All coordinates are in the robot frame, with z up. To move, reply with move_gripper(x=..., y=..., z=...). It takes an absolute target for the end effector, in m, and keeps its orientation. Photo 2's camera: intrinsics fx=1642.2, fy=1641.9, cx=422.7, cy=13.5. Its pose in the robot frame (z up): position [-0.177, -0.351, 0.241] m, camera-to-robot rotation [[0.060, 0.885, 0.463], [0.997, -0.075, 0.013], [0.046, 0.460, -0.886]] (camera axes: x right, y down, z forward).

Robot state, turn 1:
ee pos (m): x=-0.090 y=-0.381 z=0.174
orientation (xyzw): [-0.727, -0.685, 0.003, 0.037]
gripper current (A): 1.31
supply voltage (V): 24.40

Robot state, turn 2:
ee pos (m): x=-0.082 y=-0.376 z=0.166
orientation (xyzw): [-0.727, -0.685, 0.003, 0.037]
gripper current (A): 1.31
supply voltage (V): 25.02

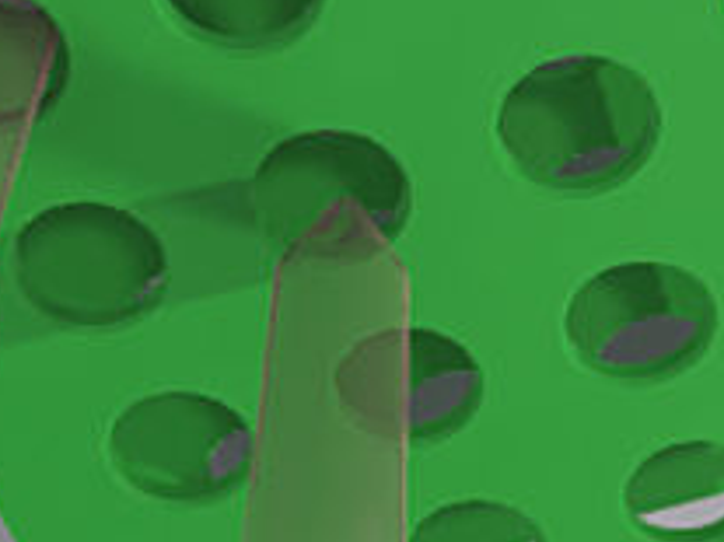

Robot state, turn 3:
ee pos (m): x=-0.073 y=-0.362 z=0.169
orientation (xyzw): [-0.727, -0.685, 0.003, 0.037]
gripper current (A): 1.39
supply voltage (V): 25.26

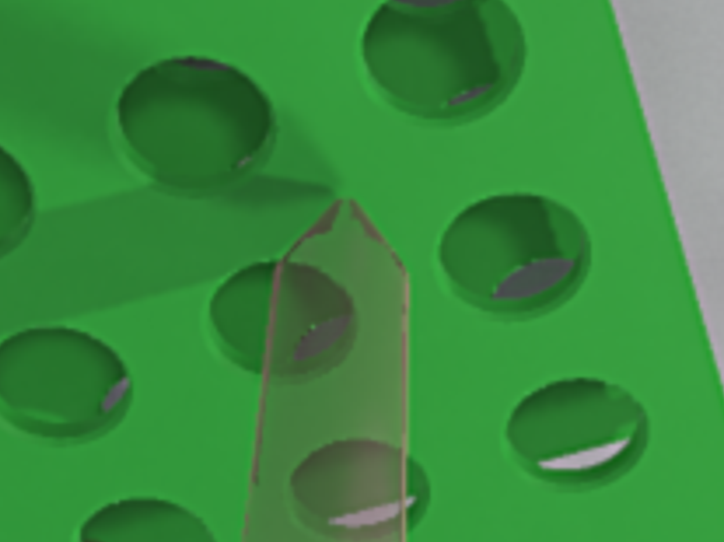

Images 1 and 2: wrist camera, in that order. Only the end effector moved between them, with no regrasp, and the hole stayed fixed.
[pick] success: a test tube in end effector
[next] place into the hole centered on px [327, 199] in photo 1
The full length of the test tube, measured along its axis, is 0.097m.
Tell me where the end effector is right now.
x=-0.073 y=-0.362 z=0.169

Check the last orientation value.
[-0.727, -0.685, 0.003, 0.037]

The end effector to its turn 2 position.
move_gripper(x=-0.082, y=-0.376, z=0.166)

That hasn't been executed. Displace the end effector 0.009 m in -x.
move_gripper(x=-0.082, y=-0.362, z=0.169)
